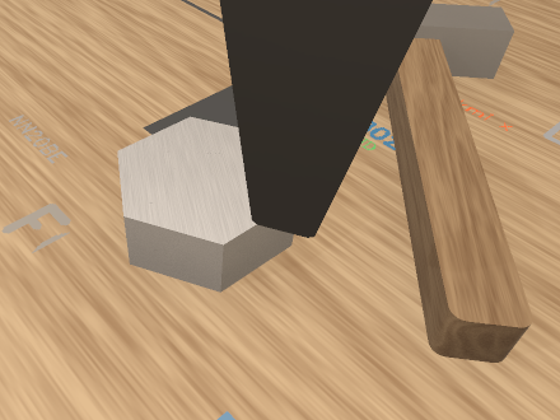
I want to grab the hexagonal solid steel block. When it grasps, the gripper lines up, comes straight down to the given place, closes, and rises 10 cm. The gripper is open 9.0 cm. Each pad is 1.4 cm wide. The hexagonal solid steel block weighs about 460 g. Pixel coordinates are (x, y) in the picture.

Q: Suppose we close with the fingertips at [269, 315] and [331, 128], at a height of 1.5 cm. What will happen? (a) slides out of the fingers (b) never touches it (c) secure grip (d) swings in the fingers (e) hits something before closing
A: a
